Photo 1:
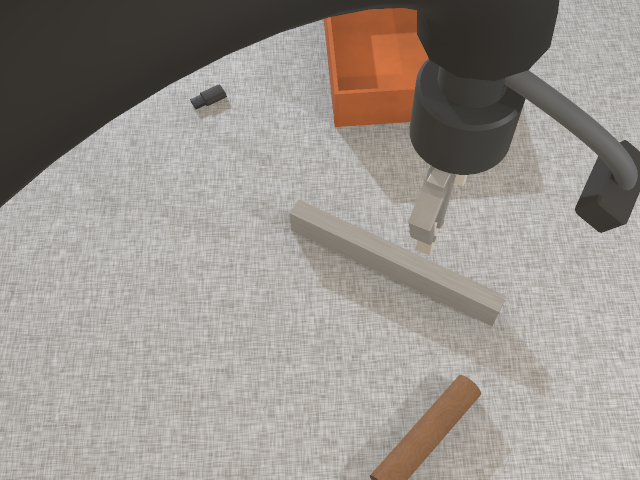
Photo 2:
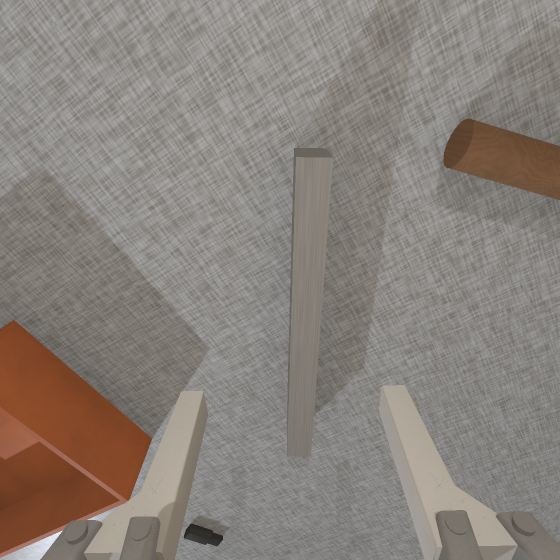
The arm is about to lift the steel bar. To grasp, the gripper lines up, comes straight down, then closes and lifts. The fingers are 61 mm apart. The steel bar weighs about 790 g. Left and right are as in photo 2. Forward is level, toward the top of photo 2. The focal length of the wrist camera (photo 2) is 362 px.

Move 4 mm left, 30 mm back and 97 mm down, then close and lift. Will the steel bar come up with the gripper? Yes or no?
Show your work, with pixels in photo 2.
Open fingertips: (232, 320) and (329, 317)
Their height above the table: 9 mm
Way in: clear.
The fingers overlap it by 22 mm from their tips.
Width at the pads: 17 mm
Once gripped, the pads press on it head-on.
Weight: about 790 g
Center of mass: (303, 325), 1 mm horizontally from the middle of where it's gripped
The pads can hold that.
Answer: Yes

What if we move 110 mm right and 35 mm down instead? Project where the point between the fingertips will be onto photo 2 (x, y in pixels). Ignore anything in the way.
(543, 341)

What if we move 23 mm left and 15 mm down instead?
(232, 371)
